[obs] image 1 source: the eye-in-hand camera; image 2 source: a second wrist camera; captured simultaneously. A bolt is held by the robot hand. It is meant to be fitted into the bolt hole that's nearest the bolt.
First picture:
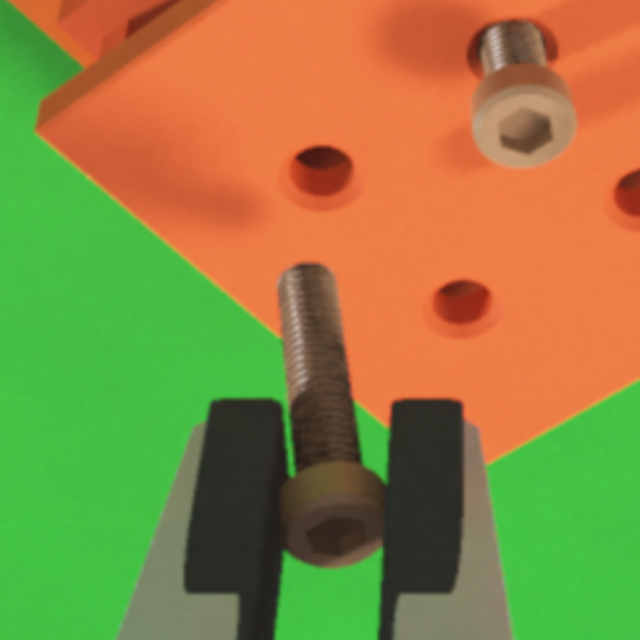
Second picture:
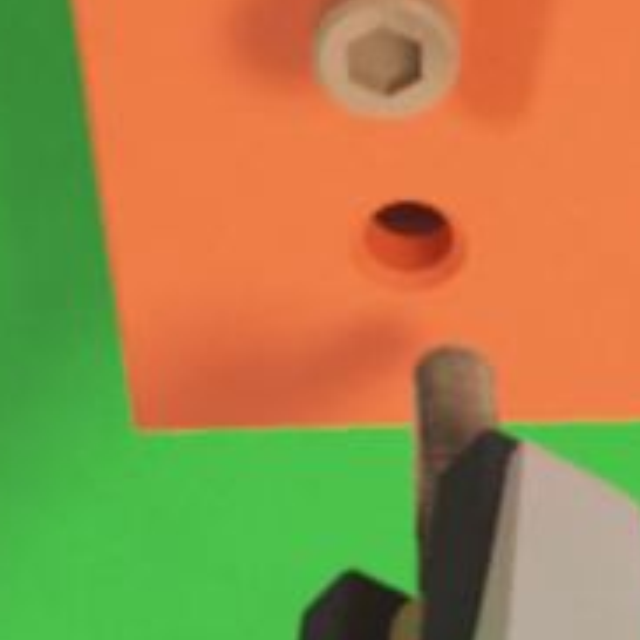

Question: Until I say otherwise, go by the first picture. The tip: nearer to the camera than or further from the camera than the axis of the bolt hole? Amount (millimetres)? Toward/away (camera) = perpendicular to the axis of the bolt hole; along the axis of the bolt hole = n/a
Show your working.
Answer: The first picture: tip at [306, 282], bolt hole at [321, 177]
The second picture: tip at [453, 374], bolt hole at [408, 245]
Let g be the gap along the axis, d the offset away from the first picture's camera, and s the offset to the right in the first picture
s ≈ -1.3 mm
In the first picture it looks 8.3 mm out along the axis: 0.63 g + 0.78 d + 0.01 s = 8.3
In the second picture it looks 3.1 mm across the axis (right is positive): 0.83 d + 0.56 s = 3.1
Solving: g = 7.5 mm, d = 4.6 mm
Final answer: Further, 4.6 mm
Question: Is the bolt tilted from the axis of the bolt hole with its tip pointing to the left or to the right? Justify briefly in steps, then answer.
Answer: Tip at [306, 282]
20 mm back along its center line: [329, 473]
If it were straight, that would be at [306, 473]
The difference has a component of 22.8 px to the right
At about 14.23 px/mm, that's 22.8 / 14.23 = 1.6 mm
Its tail end leans asin(1.6 / 20) = 5° that way, so its tip points to the left
Final answer: Left
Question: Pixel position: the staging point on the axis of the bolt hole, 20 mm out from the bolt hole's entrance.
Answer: [323, 350]
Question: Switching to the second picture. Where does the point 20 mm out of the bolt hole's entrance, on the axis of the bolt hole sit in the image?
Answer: [394, 468]
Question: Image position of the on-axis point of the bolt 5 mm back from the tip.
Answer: [456, 427]
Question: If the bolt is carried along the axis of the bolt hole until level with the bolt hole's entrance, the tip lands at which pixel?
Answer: [455, 295]
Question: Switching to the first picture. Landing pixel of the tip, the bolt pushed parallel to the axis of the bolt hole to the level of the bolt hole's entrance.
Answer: [306, 220]
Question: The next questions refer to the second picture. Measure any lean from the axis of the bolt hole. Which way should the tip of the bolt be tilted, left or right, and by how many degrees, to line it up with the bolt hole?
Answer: Right, 3 degrees
